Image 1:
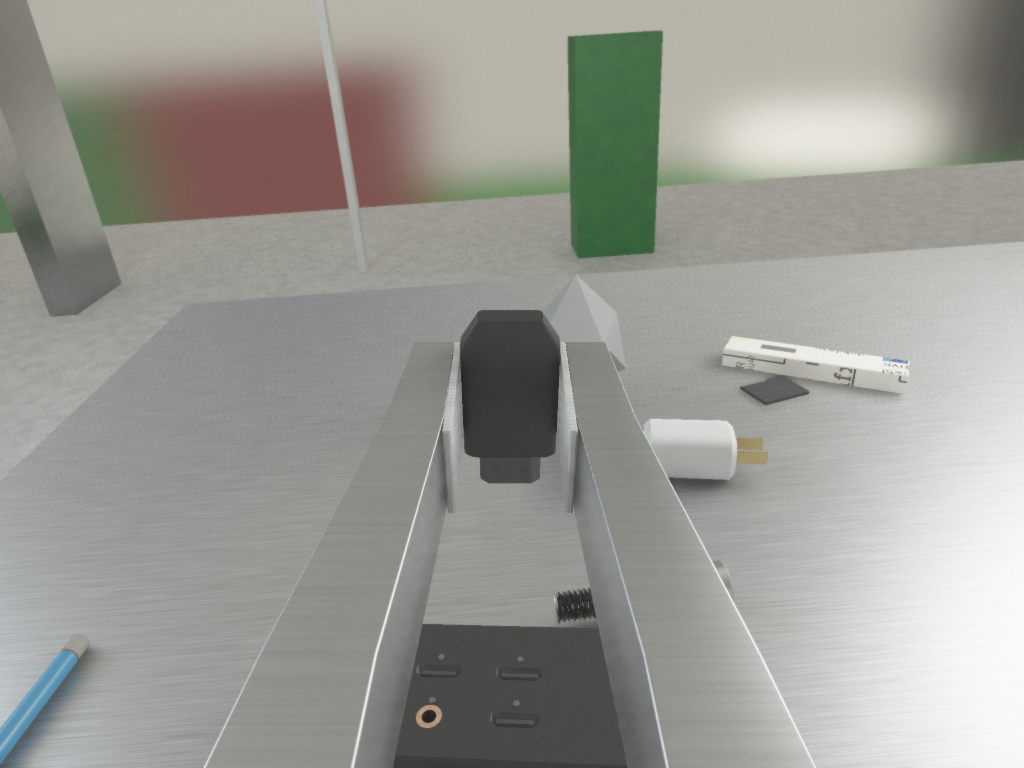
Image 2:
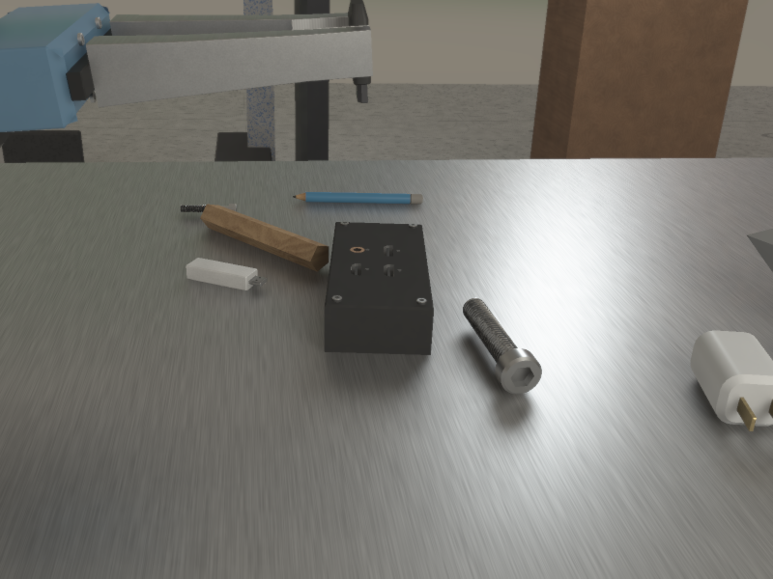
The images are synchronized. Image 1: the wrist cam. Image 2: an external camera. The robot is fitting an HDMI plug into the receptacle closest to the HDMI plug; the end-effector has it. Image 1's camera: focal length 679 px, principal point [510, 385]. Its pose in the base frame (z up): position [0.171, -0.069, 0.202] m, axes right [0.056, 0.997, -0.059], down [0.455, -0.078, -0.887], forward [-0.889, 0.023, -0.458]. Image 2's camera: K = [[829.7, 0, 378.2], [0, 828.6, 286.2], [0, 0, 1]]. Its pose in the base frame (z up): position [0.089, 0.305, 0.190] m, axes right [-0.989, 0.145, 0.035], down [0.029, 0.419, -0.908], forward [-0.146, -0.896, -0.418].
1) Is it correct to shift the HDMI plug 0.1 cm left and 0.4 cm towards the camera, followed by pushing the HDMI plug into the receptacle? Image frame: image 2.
Not yet. That move goes the wrong way. Tilt the HDMI plug's tail end 4.3 deg right and 3.7 deg away from the camera, pivoting on its lower end. Turn it 4.9 deg clockwise, as seen from its tail end. Move the HDMI plug 0.1 cm left and 0.4 cm away from the camera. Then guide it straight in.
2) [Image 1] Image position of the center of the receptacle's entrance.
[515, 719]
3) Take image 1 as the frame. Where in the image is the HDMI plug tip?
[510, 478]
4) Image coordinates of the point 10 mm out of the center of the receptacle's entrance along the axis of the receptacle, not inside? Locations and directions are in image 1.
[513, 696]
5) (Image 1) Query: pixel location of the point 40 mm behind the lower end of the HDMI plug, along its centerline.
[510, 326]
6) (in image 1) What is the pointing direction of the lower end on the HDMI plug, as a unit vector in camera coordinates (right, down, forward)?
[0.00, 0.85, 0.53]
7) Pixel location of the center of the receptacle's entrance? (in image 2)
[356, 269]
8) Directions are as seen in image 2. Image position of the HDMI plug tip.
[362, 99]
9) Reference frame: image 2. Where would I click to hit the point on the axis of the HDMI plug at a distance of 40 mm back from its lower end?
[357, 7]
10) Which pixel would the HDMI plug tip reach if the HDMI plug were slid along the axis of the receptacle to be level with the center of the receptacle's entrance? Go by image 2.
[357, 272]
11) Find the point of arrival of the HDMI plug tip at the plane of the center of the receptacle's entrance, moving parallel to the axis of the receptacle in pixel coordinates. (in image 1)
[527, 718]
